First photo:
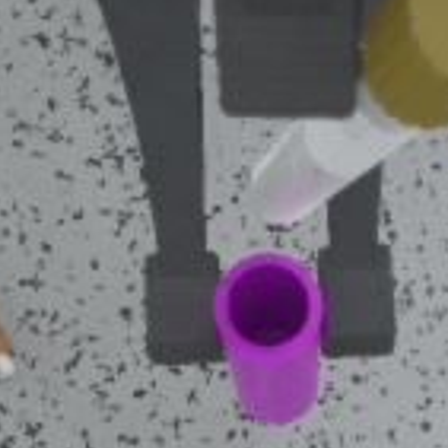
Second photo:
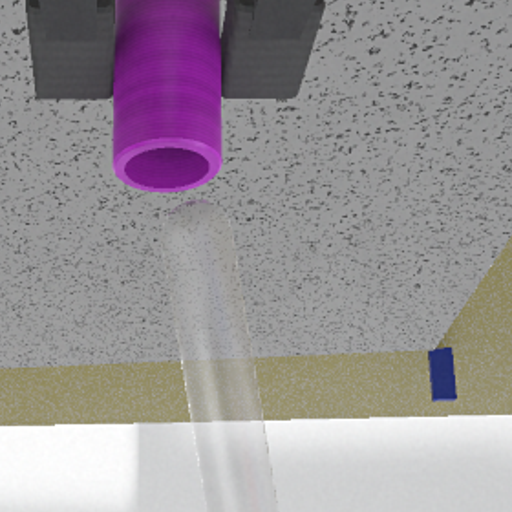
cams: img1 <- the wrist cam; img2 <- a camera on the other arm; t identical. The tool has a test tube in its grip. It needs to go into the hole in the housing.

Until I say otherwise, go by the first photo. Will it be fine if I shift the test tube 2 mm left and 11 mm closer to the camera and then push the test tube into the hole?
No. Swing the test tube's back end 10° left and 12° farther from the camera, pivoting on its tip. Then make that move, and slide it straight in.
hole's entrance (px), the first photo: (268, 305)
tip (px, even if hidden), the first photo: (276, 194)
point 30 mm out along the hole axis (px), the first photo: (260, 234)
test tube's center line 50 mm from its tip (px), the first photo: (370, 109)
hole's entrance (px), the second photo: (166, 169)
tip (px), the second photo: (190, 202)
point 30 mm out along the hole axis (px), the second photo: (166, 385)
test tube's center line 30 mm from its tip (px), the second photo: (232, 452)
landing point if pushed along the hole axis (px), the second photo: (189, 122)
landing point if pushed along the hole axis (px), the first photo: (277, 220)
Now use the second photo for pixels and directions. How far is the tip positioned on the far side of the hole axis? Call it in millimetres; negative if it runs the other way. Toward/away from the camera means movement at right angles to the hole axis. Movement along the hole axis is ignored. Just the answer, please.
-11
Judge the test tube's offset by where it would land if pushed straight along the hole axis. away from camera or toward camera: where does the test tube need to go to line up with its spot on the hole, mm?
away from camera, 11 mm
